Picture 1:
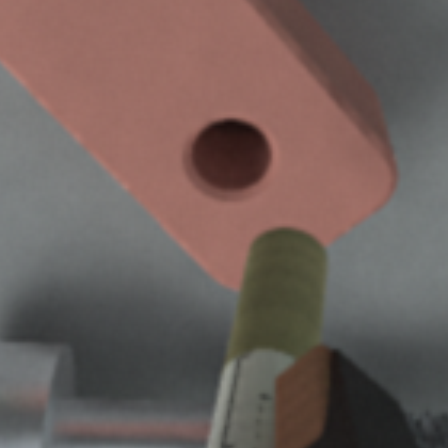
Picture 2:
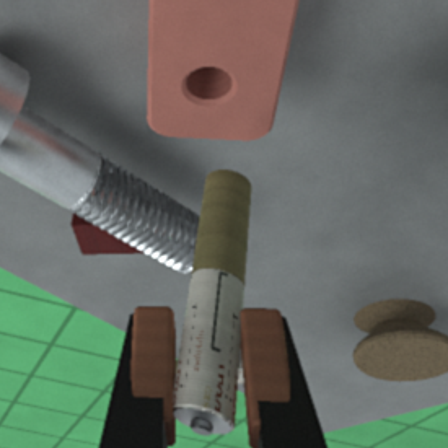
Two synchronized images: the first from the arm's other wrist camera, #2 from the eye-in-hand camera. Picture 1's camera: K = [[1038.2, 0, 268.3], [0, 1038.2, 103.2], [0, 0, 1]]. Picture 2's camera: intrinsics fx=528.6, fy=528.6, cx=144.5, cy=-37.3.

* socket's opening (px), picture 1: [231, 159]
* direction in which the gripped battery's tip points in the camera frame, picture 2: [0.23, -0.55, 0.81]
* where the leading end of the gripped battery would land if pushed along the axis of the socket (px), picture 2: [221, 108]
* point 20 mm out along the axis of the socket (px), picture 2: [213, 152]
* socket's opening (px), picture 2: [209, 86]
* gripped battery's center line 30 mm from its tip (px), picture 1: [260, 439]
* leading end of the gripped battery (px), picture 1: [288, 258]
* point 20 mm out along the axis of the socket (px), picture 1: [227, 226]
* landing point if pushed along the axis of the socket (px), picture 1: [284, 179]

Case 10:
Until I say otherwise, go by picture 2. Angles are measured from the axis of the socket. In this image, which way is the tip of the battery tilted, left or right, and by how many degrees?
Right, 10.0 degrees

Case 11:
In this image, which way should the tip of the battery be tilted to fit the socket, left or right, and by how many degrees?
Left, 10.0 degrees
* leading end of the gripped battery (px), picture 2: [228, 182]

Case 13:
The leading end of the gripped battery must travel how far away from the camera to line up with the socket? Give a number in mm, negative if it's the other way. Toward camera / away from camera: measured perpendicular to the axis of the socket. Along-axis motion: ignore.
-8.1

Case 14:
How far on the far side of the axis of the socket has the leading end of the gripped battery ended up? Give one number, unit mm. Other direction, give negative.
8.1
